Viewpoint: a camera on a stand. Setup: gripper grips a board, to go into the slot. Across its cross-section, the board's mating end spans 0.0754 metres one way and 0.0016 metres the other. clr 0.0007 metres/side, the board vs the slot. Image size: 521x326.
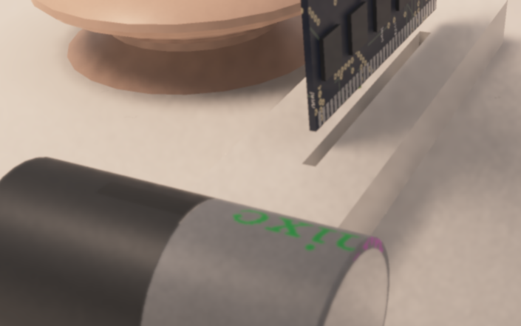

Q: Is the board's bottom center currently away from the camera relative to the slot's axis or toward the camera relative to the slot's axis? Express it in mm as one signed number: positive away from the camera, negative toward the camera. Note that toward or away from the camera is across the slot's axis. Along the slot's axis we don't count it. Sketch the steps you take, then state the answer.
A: Bottom at [380, 62], slot at [374, 90]
Gap along the axis ≈ 4.3 mm
Pushed straight in, it lands at [380, 79]
Its miss has a component of 10.5 px away from the camera
Scale that way ≈ 1.79 px/mm
Offset = 10.5 / 1.79 = 5.9 mm
So: 5.9
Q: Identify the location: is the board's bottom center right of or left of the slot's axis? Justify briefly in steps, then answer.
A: Bottom at [380, 62], slot at [374, 90]
Gap along the axis ≈ 4.3 mm
Pushed straight in, it lands at [380, 79]
Its miss has a component of 5.1 px right
Scale that way ≈ 4.27 px/mm
Offset = 5.1 / 4.27 = 1.2 mm
So: right
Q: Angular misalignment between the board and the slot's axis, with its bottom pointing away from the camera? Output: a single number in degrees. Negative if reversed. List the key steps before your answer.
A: If it were straight, the board would be seen about 66° from end-on
It's seen about 67° from end-on
Its upper end leans 67 - 66 = 1° away from the camera, so its bottom points toward the camera
So: -1
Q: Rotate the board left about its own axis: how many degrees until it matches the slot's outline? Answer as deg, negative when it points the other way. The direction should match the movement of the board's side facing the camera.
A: -2
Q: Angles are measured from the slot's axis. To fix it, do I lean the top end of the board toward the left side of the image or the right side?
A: Right side
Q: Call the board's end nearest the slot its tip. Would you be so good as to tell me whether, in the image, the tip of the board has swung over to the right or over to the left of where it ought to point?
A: It has swung 3° over to the right.
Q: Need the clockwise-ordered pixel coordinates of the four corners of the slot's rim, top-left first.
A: [419, 31], [430, 32], [316, 166], [302, 163]
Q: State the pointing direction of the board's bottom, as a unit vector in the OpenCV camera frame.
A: [0.11, 0.84, 0.52]
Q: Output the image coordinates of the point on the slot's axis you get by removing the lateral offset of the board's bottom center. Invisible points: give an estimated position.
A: [375, 73]
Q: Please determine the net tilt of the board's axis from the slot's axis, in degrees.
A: 3 deg
